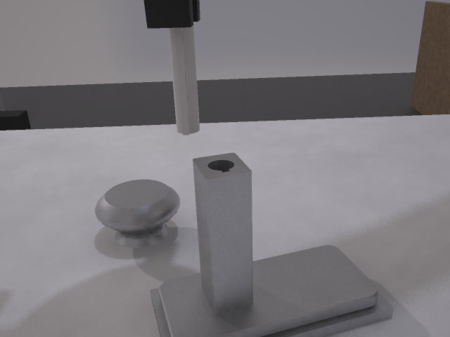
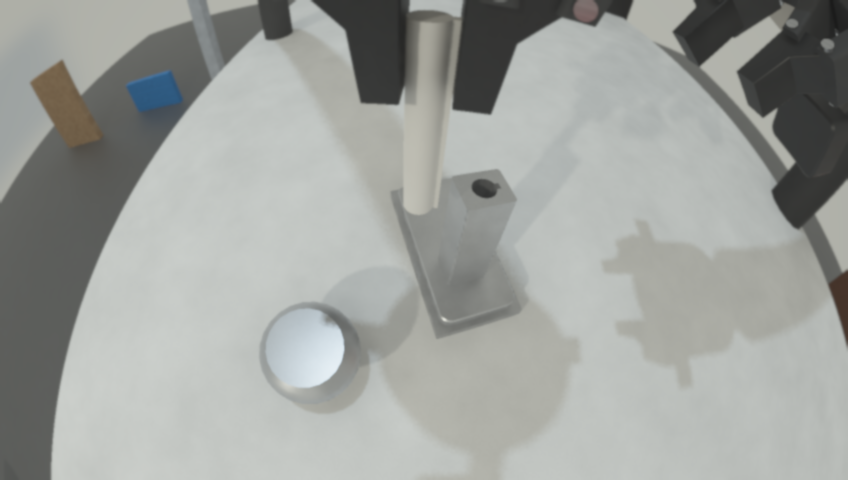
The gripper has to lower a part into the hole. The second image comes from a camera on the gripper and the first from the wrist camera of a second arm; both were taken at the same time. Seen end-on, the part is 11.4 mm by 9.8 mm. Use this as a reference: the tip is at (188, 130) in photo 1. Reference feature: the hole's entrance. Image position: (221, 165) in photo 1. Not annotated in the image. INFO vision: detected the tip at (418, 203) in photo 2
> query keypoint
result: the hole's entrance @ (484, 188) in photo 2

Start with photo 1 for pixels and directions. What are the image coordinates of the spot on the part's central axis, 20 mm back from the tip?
(185, 83)

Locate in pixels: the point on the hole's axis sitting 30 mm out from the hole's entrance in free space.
(217, 87)

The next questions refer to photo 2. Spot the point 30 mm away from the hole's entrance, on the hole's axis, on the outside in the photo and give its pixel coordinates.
(501, 124)

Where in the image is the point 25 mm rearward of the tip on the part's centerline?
(421, 144)

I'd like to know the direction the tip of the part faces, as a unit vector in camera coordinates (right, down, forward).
[-0.05, 0.55, 0.83]

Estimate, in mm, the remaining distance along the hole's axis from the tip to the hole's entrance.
6.0 mm

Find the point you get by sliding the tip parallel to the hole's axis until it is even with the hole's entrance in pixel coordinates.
(417, 214)

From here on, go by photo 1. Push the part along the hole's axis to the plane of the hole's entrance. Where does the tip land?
(189, 143)

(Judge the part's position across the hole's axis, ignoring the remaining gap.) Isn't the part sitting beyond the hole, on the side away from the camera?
Yes

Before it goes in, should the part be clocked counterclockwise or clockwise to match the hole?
counterclockwise

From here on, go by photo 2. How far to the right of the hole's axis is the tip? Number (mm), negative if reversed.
-22.1
